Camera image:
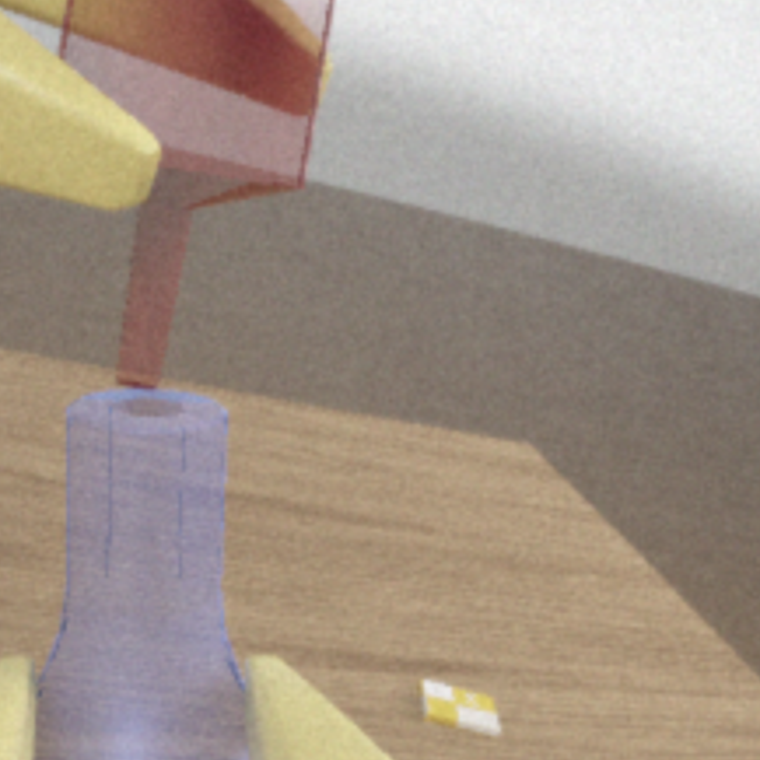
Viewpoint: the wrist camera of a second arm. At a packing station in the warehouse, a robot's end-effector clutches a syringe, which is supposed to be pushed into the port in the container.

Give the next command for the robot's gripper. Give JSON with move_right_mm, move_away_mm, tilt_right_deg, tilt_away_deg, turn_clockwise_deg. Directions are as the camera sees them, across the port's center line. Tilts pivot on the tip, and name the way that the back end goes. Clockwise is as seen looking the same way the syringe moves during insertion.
{"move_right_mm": 0.9, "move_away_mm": 1.3, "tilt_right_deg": -8, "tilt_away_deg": -4, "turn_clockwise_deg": 0}
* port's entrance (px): (147, 407)
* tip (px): (136, 385)
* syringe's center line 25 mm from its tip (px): (190, 65)
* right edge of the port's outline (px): (184, 408)
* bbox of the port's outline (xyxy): [109, 398, 184, 417]
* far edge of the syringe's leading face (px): (136, 381)
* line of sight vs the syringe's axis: 80.2°
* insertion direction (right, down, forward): [-0.02, 0.97, 0.23]
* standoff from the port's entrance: 2 mm
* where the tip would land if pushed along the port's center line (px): (136, 411)
